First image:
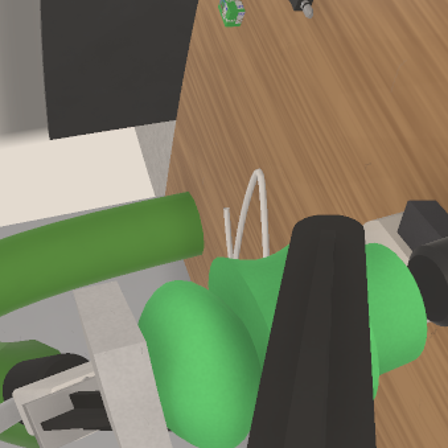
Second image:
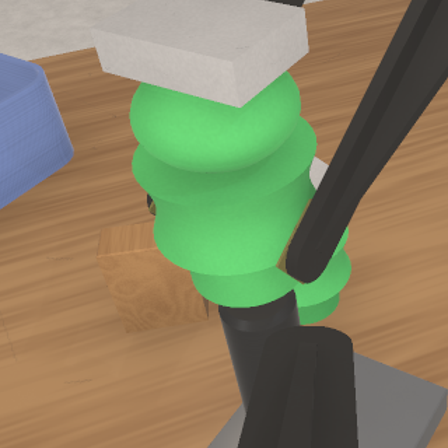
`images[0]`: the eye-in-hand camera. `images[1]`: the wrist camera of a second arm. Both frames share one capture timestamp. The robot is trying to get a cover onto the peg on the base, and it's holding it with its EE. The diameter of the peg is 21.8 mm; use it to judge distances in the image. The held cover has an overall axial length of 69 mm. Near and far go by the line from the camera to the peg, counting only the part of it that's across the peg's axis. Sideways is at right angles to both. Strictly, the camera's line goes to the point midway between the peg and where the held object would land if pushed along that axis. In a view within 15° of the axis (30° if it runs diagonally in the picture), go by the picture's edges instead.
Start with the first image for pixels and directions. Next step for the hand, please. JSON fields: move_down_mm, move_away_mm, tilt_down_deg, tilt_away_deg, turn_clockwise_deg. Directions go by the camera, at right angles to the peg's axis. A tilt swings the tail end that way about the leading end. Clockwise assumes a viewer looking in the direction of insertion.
{"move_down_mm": 0.0, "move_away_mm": -0.1, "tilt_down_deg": 0, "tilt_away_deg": 0, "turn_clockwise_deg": 0}
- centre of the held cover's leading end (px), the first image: [388, 303]
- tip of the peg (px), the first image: [427, 288]
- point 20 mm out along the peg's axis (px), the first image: [360, 313]
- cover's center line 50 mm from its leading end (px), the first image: [190, 368]
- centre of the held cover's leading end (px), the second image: [249, 266]
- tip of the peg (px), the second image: [256, 297]
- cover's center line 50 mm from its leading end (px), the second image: [215, 101]
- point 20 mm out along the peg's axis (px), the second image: [245, 243]
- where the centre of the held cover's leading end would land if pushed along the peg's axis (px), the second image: [256, 297]
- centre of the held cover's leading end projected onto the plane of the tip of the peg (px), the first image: [427, 288]
